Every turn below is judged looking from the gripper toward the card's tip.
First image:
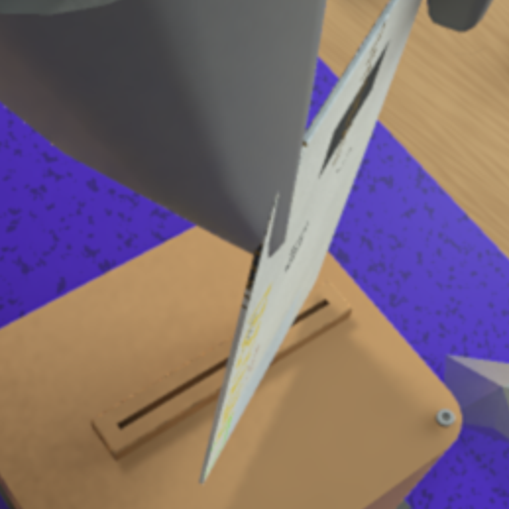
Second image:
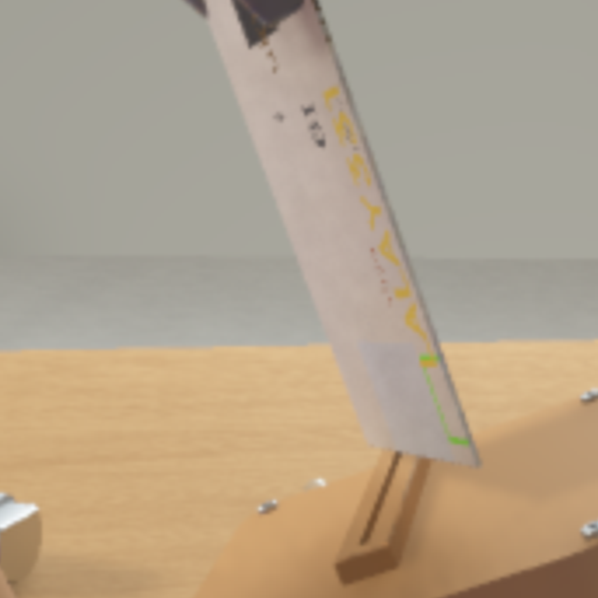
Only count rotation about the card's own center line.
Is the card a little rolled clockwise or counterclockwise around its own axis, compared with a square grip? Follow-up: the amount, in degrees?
Counterclockwise, 9.9 degrees
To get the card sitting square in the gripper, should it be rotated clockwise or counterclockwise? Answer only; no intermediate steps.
Clockwise
